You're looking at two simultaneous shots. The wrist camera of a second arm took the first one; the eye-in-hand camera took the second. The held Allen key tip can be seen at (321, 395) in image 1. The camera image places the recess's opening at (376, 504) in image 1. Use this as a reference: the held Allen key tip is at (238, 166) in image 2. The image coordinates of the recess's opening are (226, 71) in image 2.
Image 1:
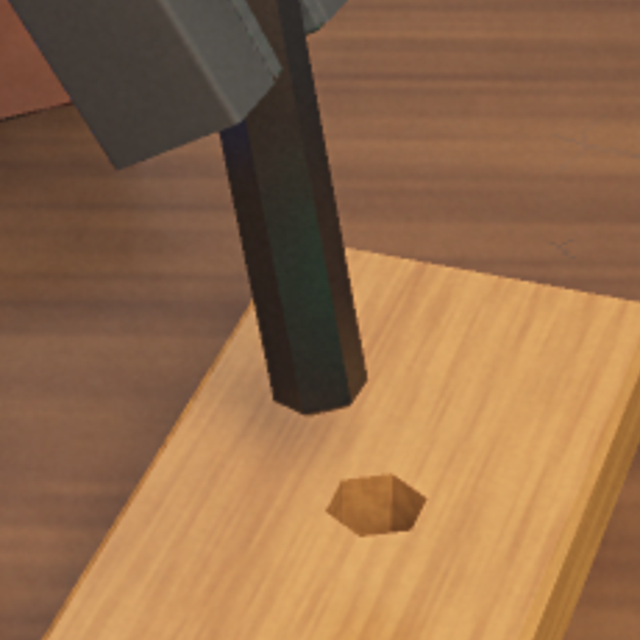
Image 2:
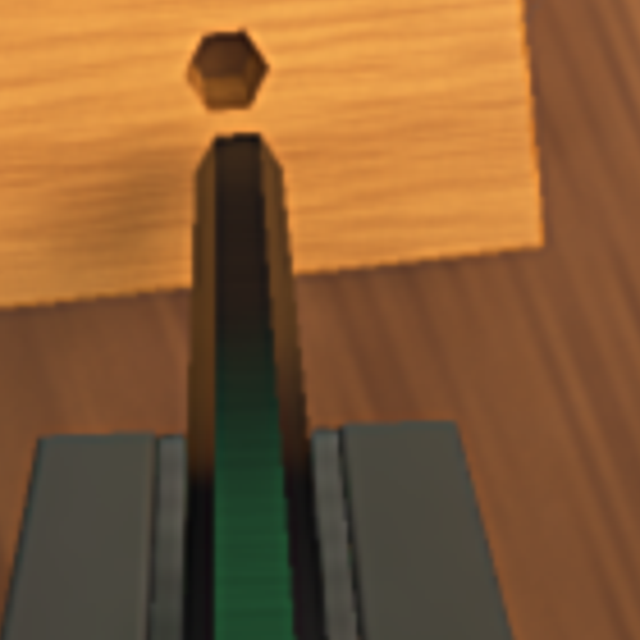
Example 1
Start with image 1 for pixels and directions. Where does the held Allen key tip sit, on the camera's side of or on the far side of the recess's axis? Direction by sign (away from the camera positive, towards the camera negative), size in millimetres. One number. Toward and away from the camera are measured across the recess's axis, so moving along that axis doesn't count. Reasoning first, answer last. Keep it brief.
Image 1: tip at (321, 395), recess at (376, 504)
Image 2: tip at (238, 166), recess at (226, 71)
Let g be the gap along the axis, d the offset away from image 1's camera, and s the offset to the right in image 1
s ≈ -4.6 mm
In image 1 it looks 9.0 mm out along the axis: 0.77 g + 0.64 d + 0.01 s = 9.0
In image 2 it looks -0.9 mm across the axis (right is positive): -0.99 d - 0.14 s = -0.9
Solving: g = 10.5 mm, d = 1.6 mm
=> 1.6
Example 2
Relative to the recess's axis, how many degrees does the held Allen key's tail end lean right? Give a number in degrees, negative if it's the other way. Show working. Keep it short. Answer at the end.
Tip at (321, 395)
20 mm back along its center line: (280, 178)
If it were straight, that would be at (321, 192)
The difference has a component of 42.0 px left
At about 12.68 px/mm, that's 42.0 / 12.68 = 3.3 mm
Its tail end leans asin(3.3 / 20) = 9° that way, so its tip points right
=> -9
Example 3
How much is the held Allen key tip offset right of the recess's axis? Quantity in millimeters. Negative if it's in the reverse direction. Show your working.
Tip at (321, 395), recess at (376, 504)
Gap along the axis ≈ 10.5 mm
Pushed straight in, it lands at (322, 492)
Its miss has a component of 54.3 px left
Scale that way ≈ 11.7 px/mm
Offset = 54.3 / 11.7 = 4.6 mm
=> -4.6
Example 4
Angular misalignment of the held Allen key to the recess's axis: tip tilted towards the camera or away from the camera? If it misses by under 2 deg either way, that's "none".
Towards
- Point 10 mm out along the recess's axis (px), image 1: (377, 412)
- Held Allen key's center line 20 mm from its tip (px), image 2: (244, 344)
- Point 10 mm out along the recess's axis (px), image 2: (235, 108)
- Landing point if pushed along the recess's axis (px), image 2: (229, 121)
